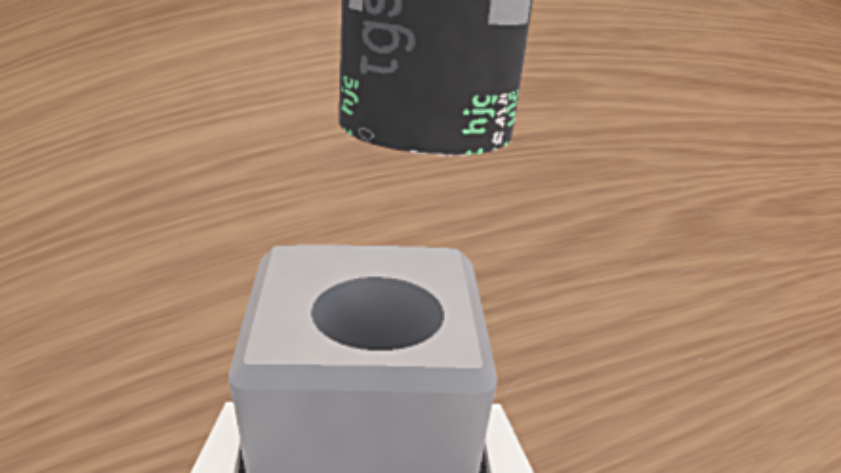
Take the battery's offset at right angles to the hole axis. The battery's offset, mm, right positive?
4.7 mm

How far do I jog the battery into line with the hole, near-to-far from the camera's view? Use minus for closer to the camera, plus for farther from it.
+7.6 mm

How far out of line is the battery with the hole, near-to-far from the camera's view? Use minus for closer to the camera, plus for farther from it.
-7.6 mm
